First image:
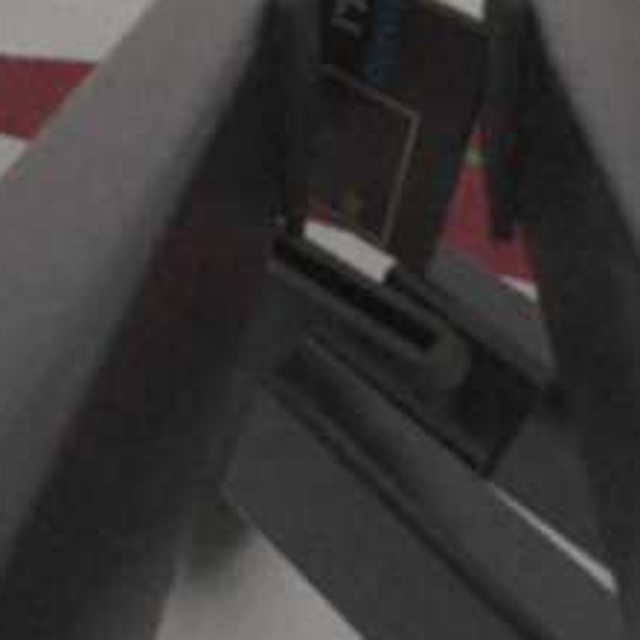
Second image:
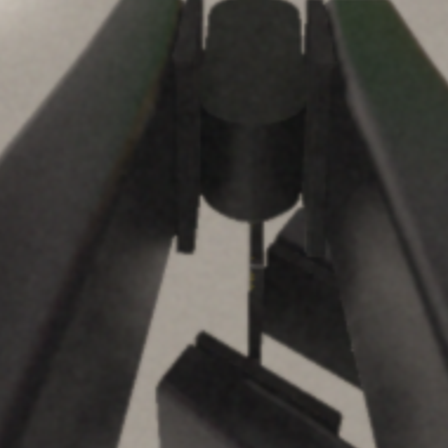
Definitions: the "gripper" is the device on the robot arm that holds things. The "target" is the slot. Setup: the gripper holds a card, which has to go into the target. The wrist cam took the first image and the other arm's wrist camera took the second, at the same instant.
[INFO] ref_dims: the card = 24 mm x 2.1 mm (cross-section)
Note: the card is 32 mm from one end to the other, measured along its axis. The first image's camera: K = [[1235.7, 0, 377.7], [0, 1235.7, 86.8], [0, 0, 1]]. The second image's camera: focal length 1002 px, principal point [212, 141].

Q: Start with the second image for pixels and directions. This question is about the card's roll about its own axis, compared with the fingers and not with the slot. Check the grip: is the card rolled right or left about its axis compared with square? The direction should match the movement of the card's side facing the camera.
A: Right
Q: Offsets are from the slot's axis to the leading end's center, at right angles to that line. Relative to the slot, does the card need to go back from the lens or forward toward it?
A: Forward toward the lens, 1.9 mm.
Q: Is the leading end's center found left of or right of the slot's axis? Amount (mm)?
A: Right, 0.9 mm
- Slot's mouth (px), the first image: [344, 287]
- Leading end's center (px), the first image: [341, 222]
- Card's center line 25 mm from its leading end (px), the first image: [382, 40]
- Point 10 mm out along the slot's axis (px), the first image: [359, 223]
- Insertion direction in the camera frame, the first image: [-0.19, 0.81, 0.55]
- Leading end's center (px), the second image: [256, 203]
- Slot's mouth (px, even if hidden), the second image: [251, 155]
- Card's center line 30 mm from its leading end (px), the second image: [254, 353]
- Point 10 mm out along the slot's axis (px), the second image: [250, 213]
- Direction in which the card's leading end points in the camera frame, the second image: [-0.01, -0.84, -0.55]
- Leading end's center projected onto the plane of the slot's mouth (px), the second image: [258, 147]
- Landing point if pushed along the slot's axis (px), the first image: [326, 283]
